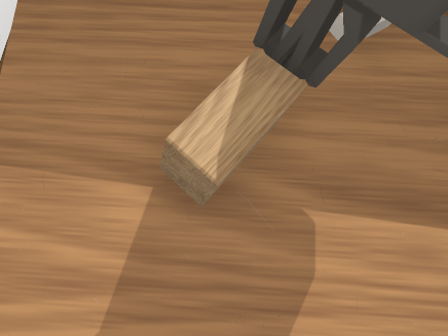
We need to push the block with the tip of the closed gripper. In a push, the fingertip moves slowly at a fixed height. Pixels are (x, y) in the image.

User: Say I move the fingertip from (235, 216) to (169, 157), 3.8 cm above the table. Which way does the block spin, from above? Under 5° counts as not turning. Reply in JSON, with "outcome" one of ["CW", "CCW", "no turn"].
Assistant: {"outcome": "CW"}
